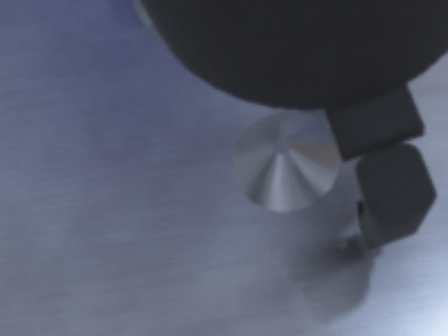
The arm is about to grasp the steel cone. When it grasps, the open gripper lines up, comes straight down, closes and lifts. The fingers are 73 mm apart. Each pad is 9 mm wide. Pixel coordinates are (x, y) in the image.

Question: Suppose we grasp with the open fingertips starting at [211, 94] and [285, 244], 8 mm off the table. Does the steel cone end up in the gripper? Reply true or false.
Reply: false
